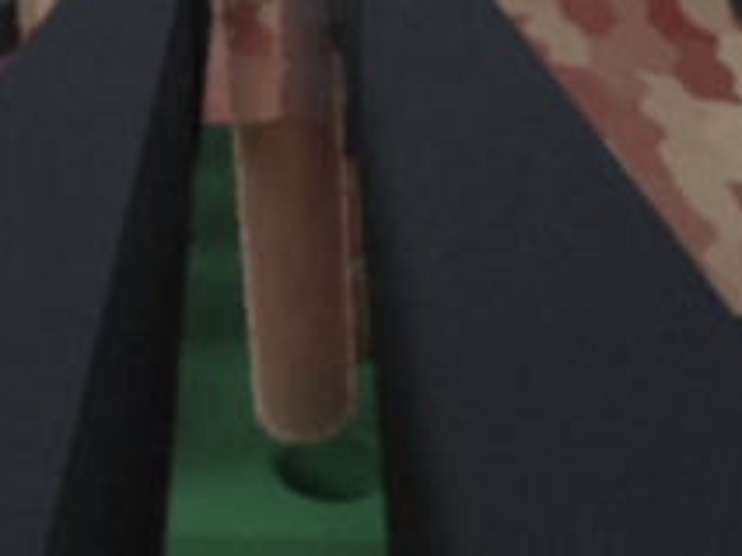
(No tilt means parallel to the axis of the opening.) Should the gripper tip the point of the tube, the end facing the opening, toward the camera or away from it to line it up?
Toward the camera
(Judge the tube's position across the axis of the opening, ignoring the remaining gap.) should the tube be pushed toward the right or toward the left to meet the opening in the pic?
toward the right
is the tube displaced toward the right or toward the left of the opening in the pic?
toward the left
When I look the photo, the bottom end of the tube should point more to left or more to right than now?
left
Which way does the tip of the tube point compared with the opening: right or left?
Right
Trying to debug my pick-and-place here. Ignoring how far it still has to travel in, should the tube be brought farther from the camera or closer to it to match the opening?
Farther
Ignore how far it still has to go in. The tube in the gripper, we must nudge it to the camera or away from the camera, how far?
Away from the camera, 1.1 mm.
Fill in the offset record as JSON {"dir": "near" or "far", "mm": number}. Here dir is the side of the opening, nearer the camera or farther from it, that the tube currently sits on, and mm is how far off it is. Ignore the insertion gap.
{"dir": "near", "mm": 1.1}
